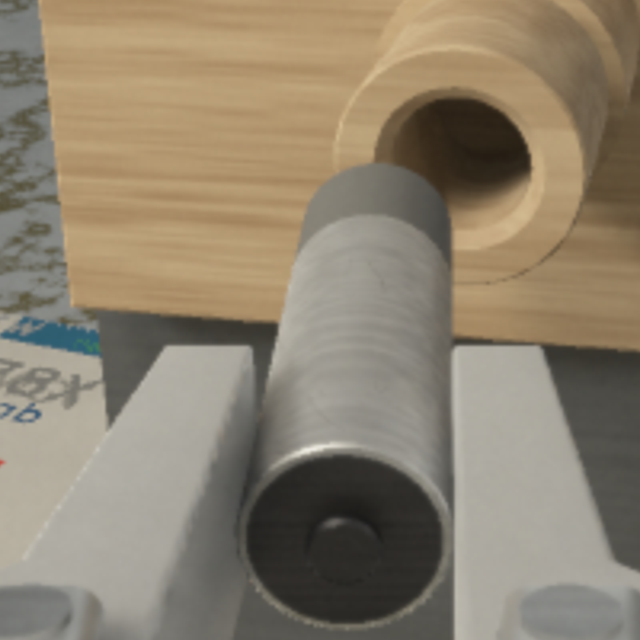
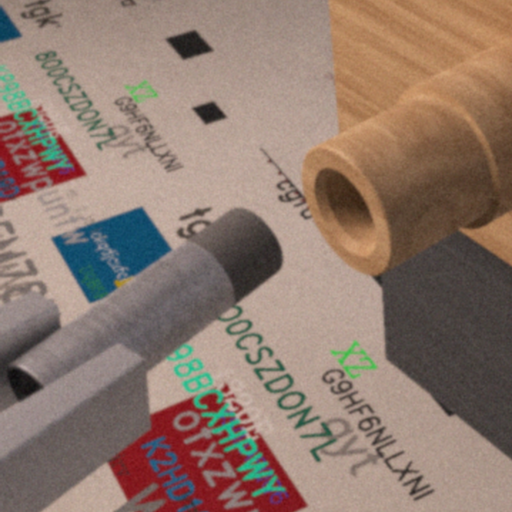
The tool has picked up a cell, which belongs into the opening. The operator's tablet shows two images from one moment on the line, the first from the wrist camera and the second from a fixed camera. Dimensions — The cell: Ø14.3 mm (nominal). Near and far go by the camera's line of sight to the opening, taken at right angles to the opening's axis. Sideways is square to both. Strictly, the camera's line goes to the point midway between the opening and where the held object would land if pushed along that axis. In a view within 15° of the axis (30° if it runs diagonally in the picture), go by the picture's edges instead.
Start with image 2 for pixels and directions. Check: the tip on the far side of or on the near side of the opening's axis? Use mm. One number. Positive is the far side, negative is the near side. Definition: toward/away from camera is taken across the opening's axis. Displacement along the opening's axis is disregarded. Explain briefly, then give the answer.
Image 2: tip at (255, 240), opening at (344, 212)
Image 1: tip at (377, 231), opening at (458, 170)
Let g be the gap along the axis, d the offset away from image 2's camera, and s the offset downward in image 2
s ≈ -3.3 mm
In image 2 it looks 16.7 mm out along the axis: 0.89 g + 0.46 d = 16.7
In image 1 it looks 8.7 mm out along the axis: 0.4 g + 0.85 d + 0.34 s = 8.7
Solving: g = 16.9 mm, d = 3.6 mm
Answer: +3.6
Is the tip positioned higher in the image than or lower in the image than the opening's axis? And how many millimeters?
3.3 mm higher
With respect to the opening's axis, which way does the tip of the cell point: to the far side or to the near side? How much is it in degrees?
8 degrees to the far side
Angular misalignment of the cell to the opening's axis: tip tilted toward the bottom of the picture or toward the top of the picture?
up
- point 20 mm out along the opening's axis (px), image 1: (420, 247)
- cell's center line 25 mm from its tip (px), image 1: (364, 357)
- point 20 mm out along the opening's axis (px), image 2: (257, 259)
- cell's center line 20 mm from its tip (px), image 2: (175, 299)
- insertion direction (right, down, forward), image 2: [0.73, -0.45, 0.51]
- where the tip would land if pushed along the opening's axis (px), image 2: (329, 201)
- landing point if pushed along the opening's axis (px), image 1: (414, 167)
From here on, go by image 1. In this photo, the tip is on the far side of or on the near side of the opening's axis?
far side
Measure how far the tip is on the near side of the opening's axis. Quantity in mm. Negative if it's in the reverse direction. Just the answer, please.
-2.1
